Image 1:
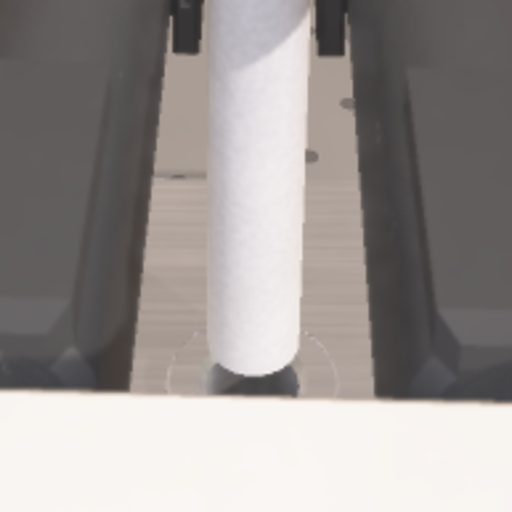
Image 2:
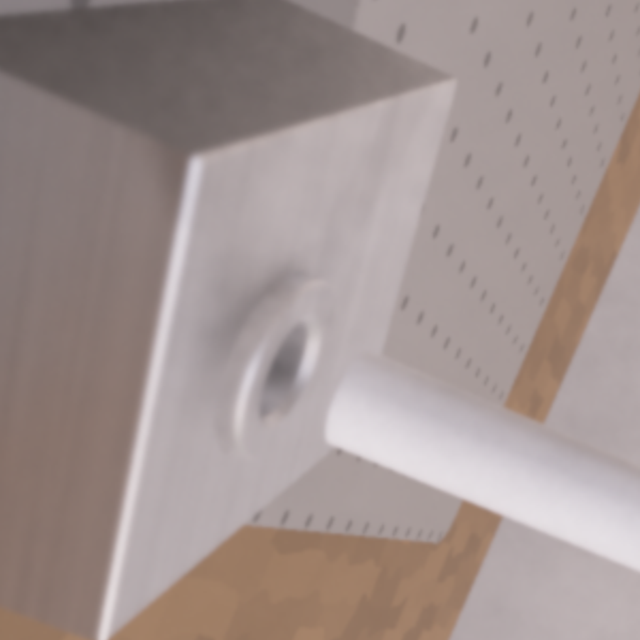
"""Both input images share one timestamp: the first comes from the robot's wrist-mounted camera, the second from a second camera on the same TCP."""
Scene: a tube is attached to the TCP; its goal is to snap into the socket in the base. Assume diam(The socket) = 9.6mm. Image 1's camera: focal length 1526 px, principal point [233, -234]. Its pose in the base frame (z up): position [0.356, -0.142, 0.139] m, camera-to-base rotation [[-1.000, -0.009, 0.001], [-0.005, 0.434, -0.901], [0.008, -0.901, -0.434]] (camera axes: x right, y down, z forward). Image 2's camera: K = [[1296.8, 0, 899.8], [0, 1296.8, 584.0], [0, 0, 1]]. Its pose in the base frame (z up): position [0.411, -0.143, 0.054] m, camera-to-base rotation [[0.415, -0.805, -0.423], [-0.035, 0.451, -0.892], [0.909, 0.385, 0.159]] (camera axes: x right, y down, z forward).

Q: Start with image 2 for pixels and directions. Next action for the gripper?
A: It's lined up and straight, so push it straight in.
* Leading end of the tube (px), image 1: [253, 339]
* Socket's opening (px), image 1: [252, 379]
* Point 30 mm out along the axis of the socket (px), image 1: [256, 146]
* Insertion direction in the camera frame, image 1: [-0.01, 0.90, 0.43]
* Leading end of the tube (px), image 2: [350, 397]
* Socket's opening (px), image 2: [290, 372]
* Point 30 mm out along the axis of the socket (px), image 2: [602, 502]
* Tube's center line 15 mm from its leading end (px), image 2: [507, 462]
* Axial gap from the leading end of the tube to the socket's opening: 5.6 mm
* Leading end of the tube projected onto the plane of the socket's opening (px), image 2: [290, 371]
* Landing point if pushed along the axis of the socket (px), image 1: [252, 379]
